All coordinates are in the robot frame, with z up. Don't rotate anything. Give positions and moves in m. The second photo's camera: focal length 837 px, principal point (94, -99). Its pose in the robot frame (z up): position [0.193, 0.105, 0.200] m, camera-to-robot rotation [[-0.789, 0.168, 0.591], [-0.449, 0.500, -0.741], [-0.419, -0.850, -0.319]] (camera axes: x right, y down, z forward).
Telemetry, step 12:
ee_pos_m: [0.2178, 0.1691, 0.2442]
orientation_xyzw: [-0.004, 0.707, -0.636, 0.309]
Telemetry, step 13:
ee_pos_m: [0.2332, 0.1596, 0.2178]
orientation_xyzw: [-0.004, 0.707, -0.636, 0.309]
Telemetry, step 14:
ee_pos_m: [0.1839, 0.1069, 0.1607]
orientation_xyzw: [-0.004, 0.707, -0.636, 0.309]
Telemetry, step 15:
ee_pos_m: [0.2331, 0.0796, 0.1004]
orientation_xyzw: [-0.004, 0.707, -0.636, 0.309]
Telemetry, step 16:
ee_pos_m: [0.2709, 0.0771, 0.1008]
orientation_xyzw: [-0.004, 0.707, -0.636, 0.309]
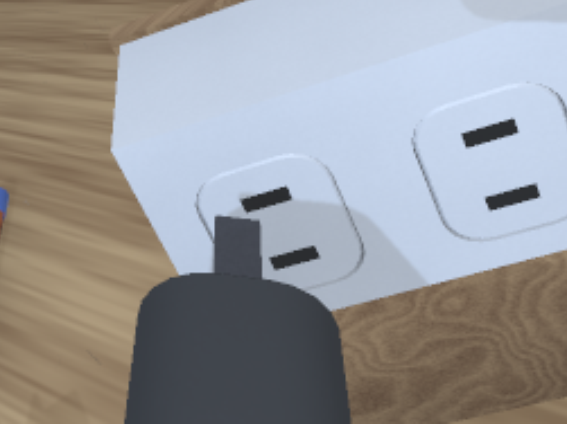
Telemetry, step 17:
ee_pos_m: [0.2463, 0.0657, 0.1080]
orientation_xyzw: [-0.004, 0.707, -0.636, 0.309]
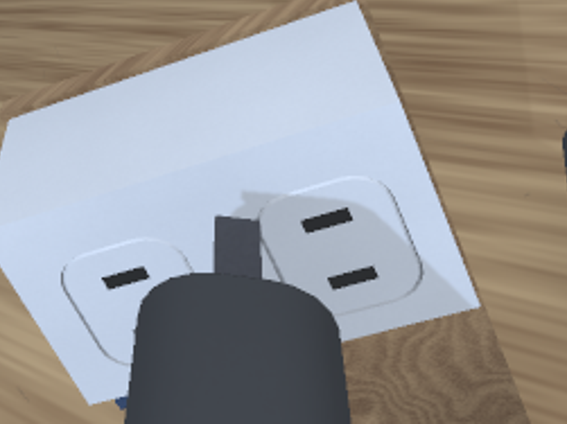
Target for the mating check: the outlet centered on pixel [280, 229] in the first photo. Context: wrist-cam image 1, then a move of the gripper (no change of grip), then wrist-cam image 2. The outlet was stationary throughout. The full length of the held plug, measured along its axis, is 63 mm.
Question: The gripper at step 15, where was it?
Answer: [0.2331, 0.0796, 0.1004]
